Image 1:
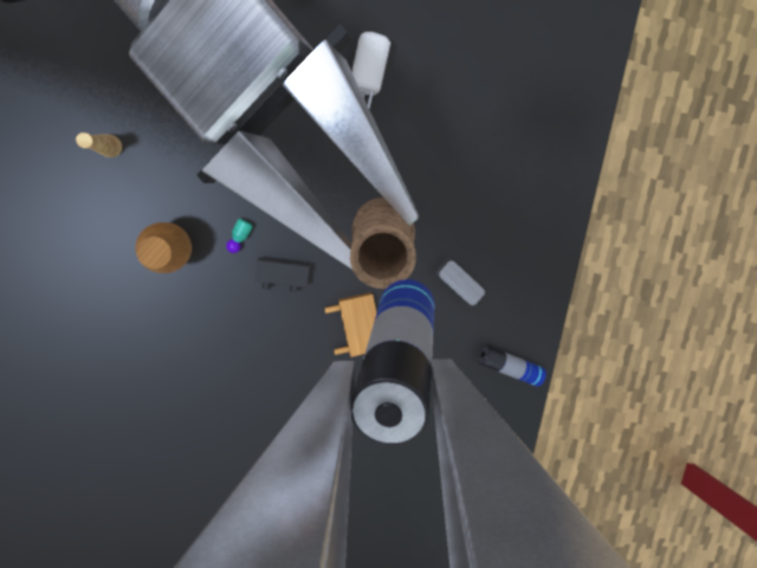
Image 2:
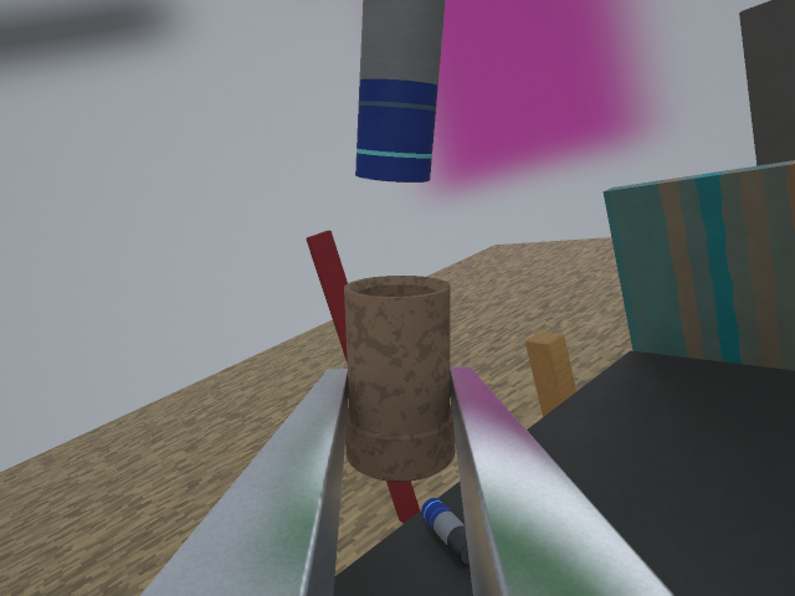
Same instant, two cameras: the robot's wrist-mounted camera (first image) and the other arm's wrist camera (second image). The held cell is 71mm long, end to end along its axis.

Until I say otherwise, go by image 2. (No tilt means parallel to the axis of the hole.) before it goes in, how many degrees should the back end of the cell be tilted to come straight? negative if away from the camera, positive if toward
-4°
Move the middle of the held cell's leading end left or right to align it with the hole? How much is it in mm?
0.7 mm right
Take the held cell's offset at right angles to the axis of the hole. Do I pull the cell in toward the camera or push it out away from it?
Pull it in toward the camera, 13.6 mm.
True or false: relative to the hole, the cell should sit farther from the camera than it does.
False
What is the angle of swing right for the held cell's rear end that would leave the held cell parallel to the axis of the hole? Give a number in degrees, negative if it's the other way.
-5
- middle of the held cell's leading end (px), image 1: (407, 304)
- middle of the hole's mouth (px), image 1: (382, 257)
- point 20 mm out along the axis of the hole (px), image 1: (382, 274)
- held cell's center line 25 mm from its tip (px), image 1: (402, 334)
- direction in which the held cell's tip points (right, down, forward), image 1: [0.12, -0.38, 0.92]
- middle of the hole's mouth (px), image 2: (397, 285)
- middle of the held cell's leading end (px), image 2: (392, 178)
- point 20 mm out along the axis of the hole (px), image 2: (395, 210)
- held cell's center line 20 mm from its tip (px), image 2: (397, 103)
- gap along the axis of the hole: 27.8 mm
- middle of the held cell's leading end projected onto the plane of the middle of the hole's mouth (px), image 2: (394, 275)
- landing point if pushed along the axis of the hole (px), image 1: (404, 278)
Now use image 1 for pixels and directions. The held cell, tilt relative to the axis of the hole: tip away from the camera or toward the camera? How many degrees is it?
0 degrees
